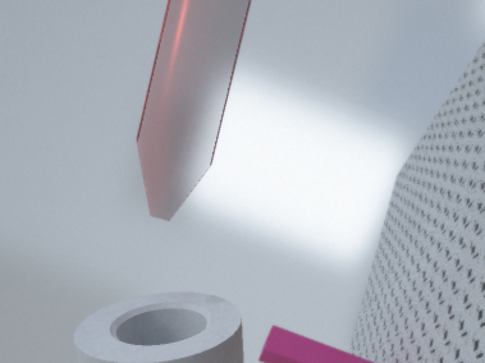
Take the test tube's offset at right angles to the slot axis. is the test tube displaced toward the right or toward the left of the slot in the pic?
toward the right

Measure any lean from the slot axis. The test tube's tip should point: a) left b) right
b

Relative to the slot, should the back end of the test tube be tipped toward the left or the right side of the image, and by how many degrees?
Toward the left side, 19.4 degrees

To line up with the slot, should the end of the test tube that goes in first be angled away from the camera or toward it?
away
